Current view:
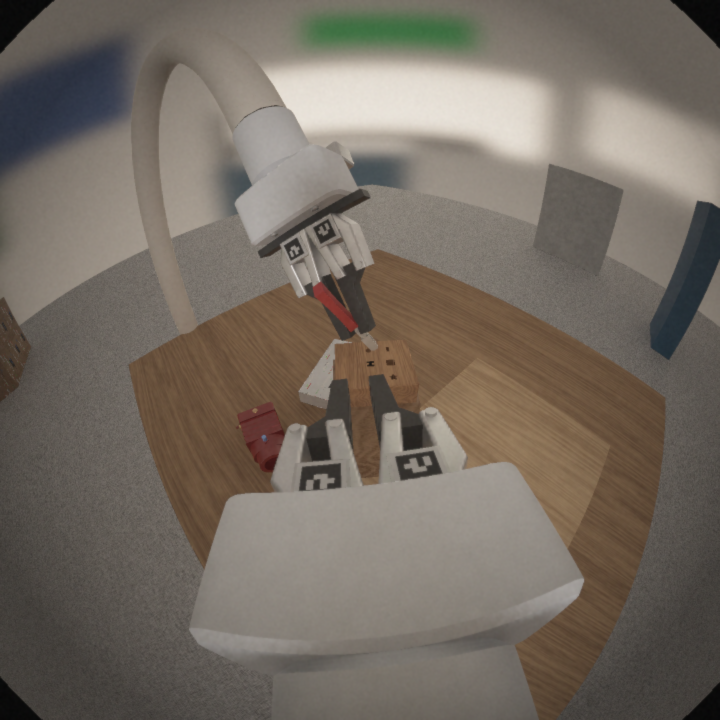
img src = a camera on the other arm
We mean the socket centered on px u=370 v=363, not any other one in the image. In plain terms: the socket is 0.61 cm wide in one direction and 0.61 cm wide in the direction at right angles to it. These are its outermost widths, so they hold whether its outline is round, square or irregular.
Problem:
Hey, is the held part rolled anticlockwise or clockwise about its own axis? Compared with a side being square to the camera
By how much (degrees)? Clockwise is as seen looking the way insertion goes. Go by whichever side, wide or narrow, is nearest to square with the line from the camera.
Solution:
Hard to tell from this view: probably between 51° clockwise and 3° clockwise. I'd look again from closer, or from another side.
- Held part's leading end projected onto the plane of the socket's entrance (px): [375, 367]
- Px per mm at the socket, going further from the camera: 0.9

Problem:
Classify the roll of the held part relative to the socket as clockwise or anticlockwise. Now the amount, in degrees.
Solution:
Can't tell exactly from this view: probably between 0° and 48° anticlockwise. I'd look again from closer, or from another side.
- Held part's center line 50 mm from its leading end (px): [335, 306]

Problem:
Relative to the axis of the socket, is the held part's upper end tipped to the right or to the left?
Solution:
Left

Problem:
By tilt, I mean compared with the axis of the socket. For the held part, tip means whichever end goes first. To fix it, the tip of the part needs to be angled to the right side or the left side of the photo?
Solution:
It needs to be angled to the left side.

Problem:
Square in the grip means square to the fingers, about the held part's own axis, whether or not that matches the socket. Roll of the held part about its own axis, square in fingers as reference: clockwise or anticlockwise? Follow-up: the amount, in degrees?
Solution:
Can't tell exactly from this view: probably between 6° clockwise and 42° anticlockwise. A closer look or another angle would help.

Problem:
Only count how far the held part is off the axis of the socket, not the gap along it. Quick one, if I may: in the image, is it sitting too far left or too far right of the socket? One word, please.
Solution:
right

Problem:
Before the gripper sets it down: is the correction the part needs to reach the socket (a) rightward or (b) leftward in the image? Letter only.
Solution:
b

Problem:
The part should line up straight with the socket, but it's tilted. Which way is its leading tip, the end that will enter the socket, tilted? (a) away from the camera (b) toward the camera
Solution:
a

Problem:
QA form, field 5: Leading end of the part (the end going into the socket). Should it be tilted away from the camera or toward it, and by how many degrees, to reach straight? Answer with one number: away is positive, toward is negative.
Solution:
-14°

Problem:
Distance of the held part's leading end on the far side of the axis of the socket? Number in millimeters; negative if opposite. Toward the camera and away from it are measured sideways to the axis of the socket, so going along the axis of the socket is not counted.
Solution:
-4

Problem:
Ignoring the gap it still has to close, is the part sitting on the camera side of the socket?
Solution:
Yes
